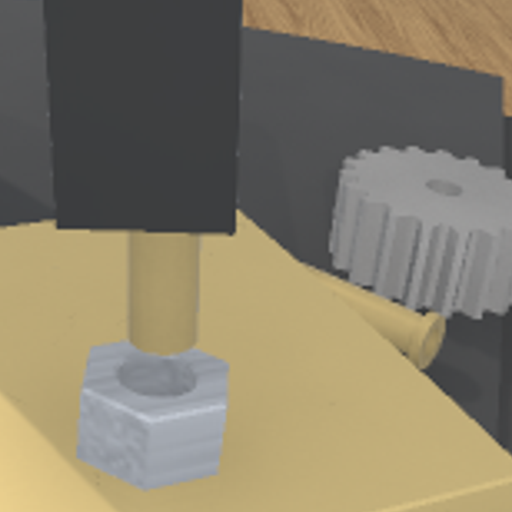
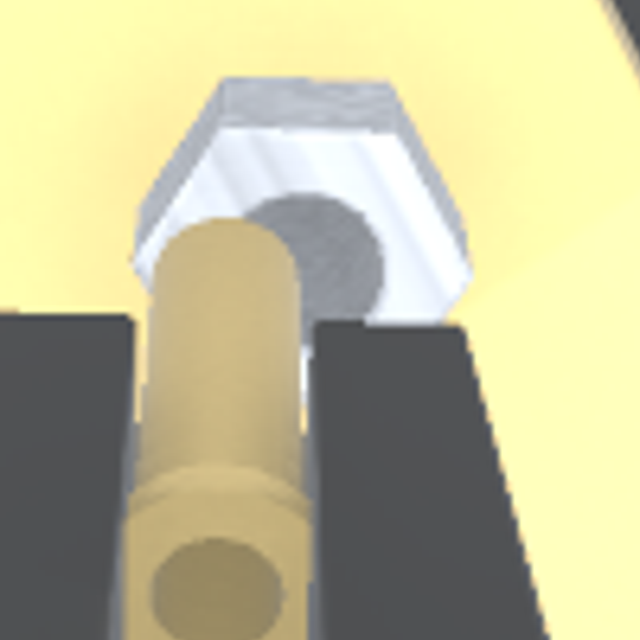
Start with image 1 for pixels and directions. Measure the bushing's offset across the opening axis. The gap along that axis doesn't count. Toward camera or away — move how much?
4 mm toward the camera.

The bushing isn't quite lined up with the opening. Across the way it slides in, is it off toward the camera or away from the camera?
away

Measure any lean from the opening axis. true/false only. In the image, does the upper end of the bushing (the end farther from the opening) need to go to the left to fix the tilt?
false
